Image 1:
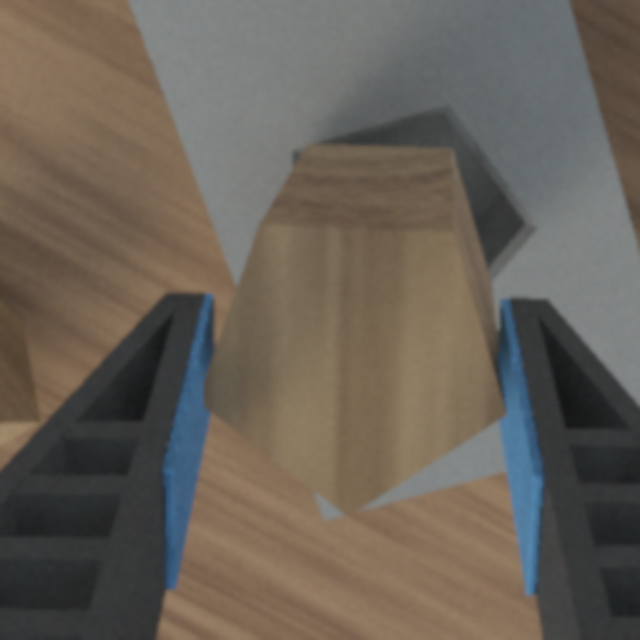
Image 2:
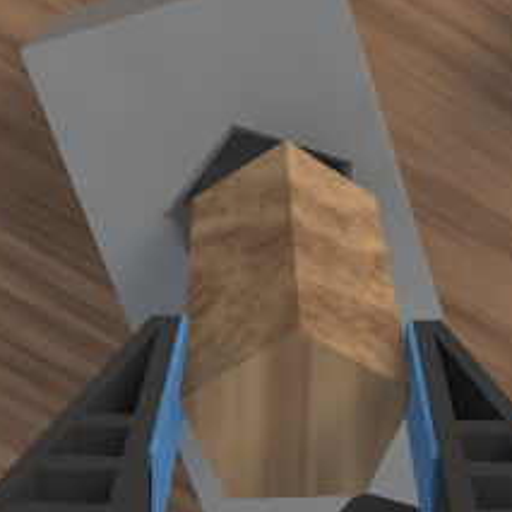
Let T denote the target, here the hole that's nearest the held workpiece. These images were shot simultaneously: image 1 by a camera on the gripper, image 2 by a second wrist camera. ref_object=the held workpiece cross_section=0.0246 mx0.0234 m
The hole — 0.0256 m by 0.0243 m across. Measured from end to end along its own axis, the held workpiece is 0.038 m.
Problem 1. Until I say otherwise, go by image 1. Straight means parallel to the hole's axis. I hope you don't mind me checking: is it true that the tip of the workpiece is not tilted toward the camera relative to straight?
Yes
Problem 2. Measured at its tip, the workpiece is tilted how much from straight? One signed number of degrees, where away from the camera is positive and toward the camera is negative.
+12°
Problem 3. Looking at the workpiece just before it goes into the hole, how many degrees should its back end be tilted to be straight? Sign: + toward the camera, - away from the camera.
-12°
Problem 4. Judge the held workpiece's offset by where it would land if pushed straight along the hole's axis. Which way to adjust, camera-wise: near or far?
Near.
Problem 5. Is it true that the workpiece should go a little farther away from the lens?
No
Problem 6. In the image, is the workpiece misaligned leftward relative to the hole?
Yes
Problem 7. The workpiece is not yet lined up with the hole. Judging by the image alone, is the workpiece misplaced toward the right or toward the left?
Toward the left
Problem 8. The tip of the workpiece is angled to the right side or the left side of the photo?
It is angled to the right side.
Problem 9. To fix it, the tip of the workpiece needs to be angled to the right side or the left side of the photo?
It needs to be angled to the left side.
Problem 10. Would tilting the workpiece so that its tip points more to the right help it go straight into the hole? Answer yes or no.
no
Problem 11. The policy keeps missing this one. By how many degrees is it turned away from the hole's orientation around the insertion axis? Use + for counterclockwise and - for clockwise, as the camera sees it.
-19°
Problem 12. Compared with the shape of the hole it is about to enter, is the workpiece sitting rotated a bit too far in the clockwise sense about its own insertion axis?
Yes
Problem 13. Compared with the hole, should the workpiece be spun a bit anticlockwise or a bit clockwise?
anticlockwise
